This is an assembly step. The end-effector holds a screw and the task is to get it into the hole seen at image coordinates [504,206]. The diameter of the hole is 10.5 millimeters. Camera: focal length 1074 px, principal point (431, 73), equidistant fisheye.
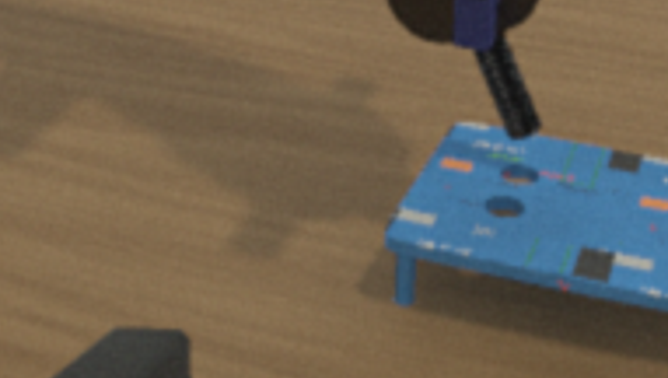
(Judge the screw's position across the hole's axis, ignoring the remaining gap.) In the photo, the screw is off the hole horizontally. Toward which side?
The right side
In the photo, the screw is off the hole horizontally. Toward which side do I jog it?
The left side
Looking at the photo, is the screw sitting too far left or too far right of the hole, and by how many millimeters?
Too far right, 3.1 mm
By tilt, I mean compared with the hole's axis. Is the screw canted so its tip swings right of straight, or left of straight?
Right
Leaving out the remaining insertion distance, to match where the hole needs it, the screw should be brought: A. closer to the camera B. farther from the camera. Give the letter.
A
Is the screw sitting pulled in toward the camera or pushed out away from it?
Pushed out away from the camera, 21.4 mm.
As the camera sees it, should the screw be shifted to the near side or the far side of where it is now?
the near side
